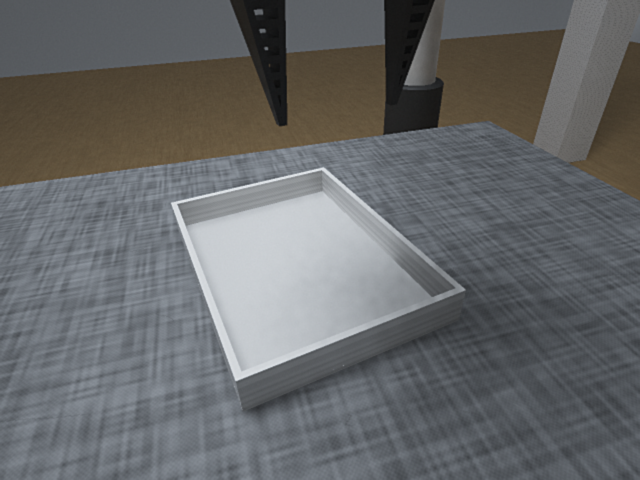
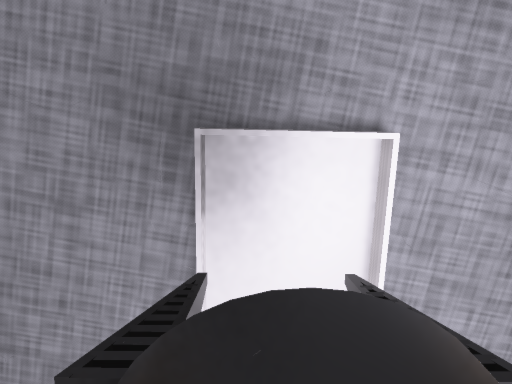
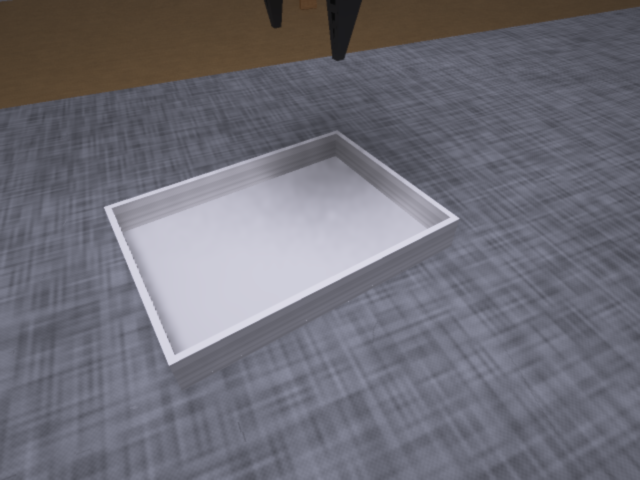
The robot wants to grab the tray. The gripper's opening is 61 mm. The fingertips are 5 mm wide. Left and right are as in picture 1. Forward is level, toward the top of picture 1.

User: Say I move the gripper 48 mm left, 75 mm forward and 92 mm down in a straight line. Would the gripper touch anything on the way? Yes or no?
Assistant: No
